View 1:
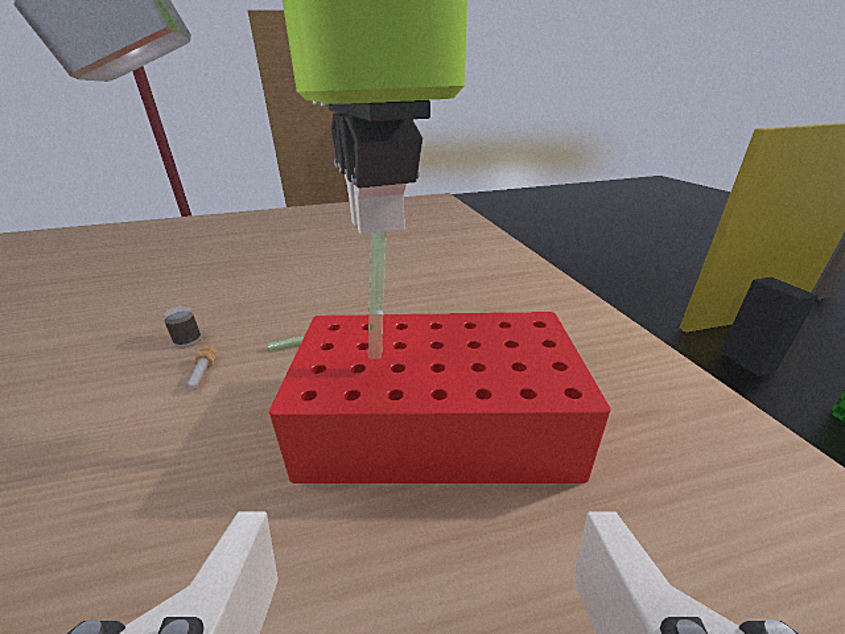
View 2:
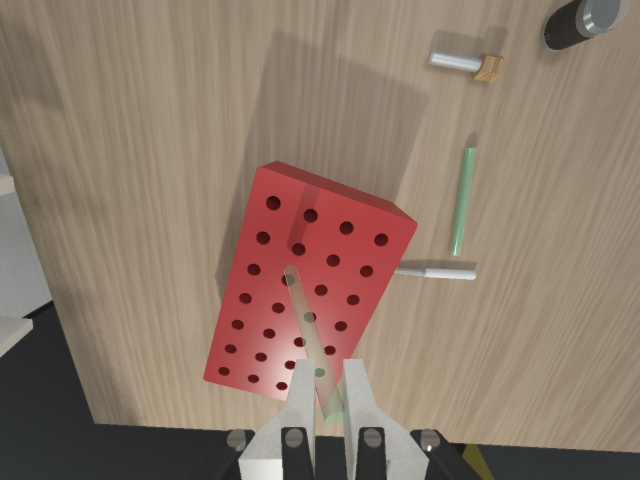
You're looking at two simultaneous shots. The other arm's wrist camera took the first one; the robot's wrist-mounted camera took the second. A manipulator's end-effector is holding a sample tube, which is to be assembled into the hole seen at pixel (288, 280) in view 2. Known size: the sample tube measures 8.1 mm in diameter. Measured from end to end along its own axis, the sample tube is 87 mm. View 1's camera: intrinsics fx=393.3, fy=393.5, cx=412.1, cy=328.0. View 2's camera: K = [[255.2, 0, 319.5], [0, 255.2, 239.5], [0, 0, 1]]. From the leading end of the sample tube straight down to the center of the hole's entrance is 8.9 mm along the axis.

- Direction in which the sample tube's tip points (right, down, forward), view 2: [-0.28, -0.50, 0.82]
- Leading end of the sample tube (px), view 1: [374, 357]
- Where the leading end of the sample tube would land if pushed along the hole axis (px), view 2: [291, 263]
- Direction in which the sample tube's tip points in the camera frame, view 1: [-0.05, 0.97, 0.22]
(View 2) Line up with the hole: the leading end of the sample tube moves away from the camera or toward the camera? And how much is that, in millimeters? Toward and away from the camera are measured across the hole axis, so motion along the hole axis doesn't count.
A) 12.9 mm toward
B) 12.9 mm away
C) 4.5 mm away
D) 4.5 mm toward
B
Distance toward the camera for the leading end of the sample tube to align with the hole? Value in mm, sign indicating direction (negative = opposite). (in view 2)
-12.9
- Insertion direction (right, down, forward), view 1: [0.03, 0.85, 0.52]
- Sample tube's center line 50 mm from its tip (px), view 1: [377, 270]
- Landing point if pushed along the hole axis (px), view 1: [376, 369]
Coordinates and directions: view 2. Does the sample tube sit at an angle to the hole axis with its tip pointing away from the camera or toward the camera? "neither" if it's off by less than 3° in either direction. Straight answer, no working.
Toward
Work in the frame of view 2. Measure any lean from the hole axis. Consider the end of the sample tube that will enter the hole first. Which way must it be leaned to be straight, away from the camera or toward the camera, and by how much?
Away from the camera, 6°
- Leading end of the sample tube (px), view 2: [290, 269]
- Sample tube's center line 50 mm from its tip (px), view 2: [309, 333]
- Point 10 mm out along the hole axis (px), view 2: [286, 288]
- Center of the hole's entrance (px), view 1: [397, 367]
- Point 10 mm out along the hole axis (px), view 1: [396, 354]
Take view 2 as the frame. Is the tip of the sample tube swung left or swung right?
It's swung left.
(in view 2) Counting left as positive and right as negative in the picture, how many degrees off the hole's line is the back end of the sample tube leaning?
-18°
